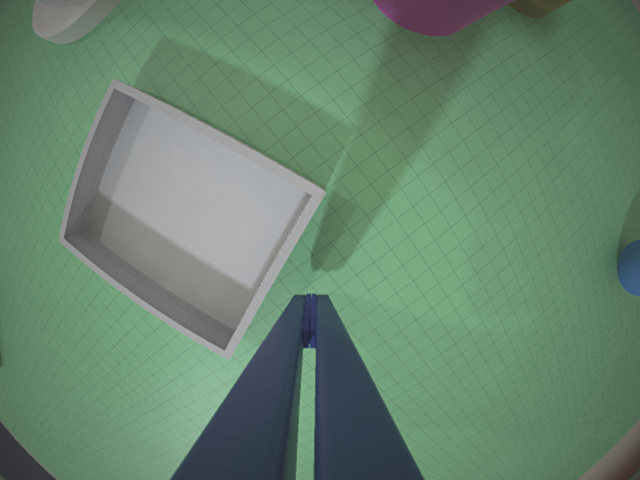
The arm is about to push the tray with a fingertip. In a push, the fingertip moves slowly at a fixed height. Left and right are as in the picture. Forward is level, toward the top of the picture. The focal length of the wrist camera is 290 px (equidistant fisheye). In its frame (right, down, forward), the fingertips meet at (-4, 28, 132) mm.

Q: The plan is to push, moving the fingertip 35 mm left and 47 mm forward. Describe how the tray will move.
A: It slides, and turns counterclockwise by about 20° (seen from above).

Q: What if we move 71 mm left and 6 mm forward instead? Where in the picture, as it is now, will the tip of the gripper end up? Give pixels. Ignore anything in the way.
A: (170, 284)

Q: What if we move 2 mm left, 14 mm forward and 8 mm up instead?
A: (306, 278)
